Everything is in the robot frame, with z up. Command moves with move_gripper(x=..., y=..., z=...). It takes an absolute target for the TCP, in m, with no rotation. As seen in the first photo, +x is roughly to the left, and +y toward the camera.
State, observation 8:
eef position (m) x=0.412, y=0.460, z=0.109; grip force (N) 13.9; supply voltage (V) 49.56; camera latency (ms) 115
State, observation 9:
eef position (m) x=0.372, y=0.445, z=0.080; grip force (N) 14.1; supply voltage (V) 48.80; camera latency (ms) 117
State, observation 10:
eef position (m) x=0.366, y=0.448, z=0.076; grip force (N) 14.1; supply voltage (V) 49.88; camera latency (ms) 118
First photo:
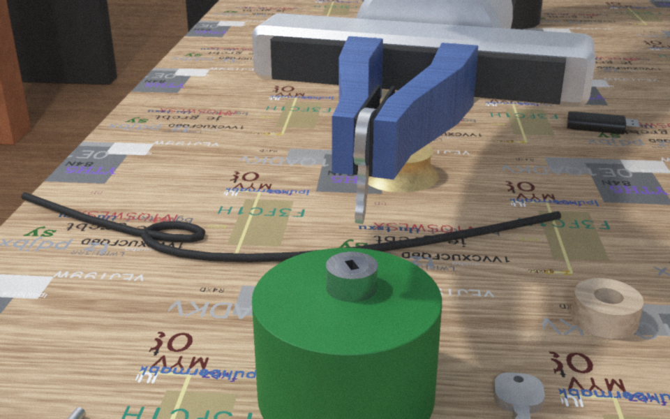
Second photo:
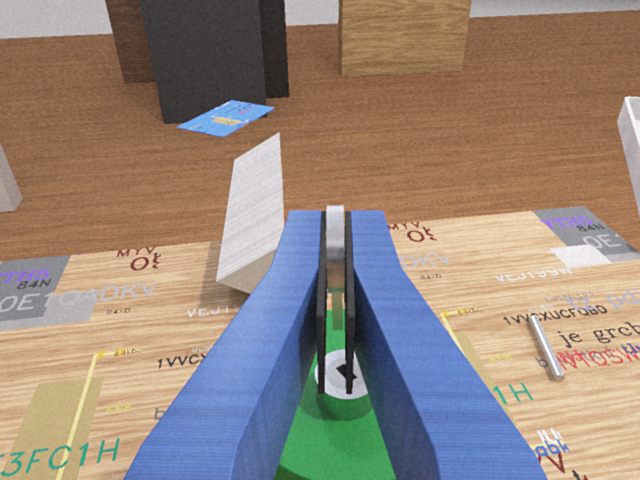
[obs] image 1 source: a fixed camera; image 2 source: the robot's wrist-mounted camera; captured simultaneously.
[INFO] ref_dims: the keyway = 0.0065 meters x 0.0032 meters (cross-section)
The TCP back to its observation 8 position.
move_gripper(x=0.412, y=0.460, z=0.109)

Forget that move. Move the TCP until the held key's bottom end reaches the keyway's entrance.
move_gripper(x=0.368, y=0.447, z=0.058)

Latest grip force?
14.1 N

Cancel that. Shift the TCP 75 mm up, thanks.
move_gripper(x=0.366, y=0.448, z=0.151)
